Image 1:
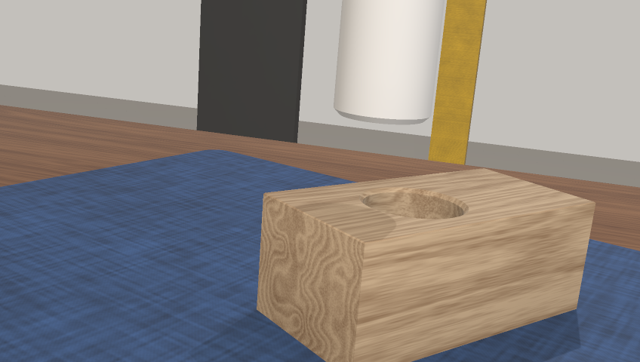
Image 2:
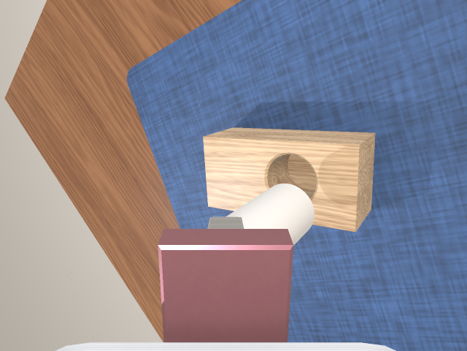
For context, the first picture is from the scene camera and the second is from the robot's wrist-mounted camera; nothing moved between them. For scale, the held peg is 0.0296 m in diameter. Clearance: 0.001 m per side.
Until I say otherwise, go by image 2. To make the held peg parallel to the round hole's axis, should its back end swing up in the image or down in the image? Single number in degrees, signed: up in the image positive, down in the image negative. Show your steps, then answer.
Leading end at (288, 209)
20 mm back along its center line: (272, 222)
If it were straight, that would be at (272, 222)
The difference has a component of 0.0 px up in the image
At about 1.87 px/mm, that's 0.0 / 1.87 = 0.0 mm
Its back end leans asin(0.0 / 20) = 0° that way
Answer: 0
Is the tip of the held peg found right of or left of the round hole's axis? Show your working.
Leading end at (288, 209), round hole at (290, 180)
Gap along the axis ≈ 26.1 mm
Pushed straight in, it lands at (306, 194)
Its miss has a component of 17.4 px right
Scale that way ≈ 1.62 px/mm
Offset = 17.4 / 1.62 = 10.7 mm
Answer: right
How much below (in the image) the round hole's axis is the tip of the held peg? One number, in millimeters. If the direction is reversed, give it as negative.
+6.7
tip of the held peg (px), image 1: (381, 116)
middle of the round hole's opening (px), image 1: (413, 202)
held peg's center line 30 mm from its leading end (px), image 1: (391, 15)
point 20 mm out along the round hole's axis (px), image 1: (420, 139)
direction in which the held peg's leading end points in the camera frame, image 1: [-0.08, 0.97, 0.25]
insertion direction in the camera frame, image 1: [-0.08, 0.97, 0.25]
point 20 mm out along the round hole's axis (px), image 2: (275, 190)
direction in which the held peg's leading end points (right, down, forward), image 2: [0.53, -0.26, 0.81]
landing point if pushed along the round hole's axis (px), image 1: (373, 199)
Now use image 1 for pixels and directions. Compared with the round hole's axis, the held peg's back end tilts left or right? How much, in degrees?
0°
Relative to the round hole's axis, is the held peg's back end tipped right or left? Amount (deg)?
0°
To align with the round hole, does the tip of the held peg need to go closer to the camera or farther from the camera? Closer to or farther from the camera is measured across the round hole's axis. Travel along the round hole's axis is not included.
farther
